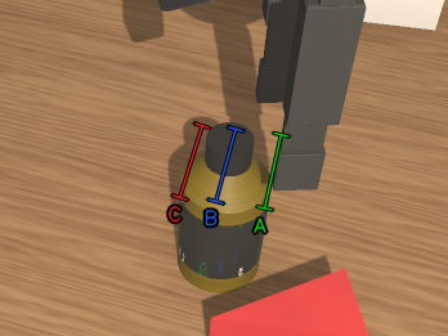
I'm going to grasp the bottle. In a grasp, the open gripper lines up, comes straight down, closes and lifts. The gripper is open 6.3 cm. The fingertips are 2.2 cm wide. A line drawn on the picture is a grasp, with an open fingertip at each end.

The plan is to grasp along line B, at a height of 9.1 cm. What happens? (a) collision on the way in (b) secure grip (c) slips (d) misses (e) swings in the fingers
b
